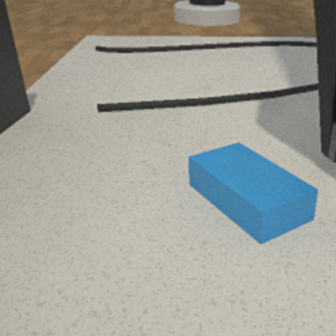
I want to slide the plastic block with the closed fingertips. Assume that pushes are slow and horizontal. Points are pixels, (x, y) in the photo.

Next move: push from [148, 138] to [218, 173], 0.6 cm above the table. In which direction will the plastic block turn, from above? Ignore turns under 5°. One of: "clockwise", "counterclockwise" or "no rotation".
no rotation

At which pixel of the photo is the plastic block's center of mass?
[248, 187]

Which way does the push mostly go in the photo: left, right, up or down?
right
